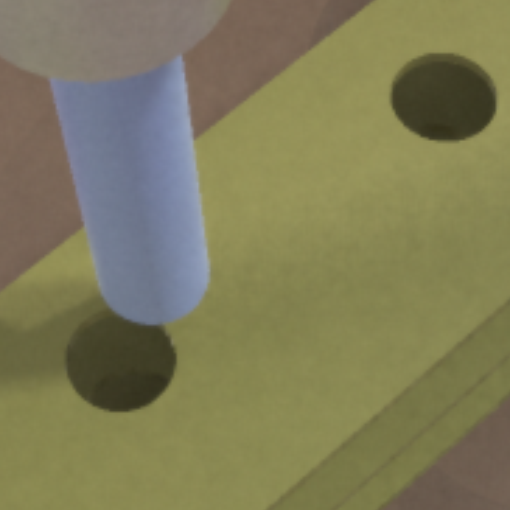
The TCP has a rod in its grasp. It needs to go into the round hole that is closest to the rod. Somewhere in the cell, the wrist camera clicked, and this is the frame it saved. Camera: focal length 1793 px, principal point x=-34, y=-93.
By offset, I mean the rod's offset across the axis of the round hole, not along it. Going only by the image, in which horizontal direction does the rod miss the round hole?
Rightward

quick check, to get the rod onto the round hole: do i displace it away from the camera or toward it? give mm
toward the camera, 3 mm

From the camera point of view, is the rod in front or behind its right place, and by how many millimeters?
Behind, 3 mm

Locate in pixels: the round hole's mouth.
x=120, y=358

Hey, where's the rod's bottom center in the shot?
x=154, y=279

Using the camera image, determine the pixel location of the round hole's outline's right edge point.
x=175, y=348

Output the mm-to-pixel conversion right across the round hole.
10.1

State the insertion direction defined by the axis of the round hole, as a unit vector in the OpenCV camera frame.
[0.16, 0.61, 0.78]

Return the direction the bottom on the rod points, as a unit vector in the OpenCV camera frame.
[0.16, 0.61, 0.78]

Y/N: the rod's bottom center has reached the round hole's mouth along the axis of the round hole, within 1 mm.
No

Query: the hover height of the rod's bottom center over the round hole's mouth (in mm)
9 mm

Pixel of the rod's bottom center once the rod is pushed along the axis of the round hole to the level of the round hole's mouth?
x=161, y=318

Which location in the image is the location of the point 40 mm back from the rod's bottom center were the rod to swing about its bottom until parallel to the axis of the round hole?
x=113, y=53
